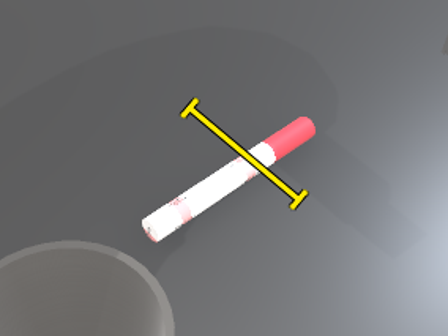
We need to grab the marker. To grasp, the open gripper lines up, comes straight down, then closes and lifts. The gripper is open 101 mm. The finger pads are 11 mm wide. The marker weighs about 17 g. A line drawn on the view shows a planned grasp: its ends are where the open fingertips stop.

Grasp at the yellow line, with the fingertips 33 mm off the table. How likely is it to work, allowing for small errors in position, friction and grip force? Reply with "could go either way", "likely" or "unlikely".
unlikely
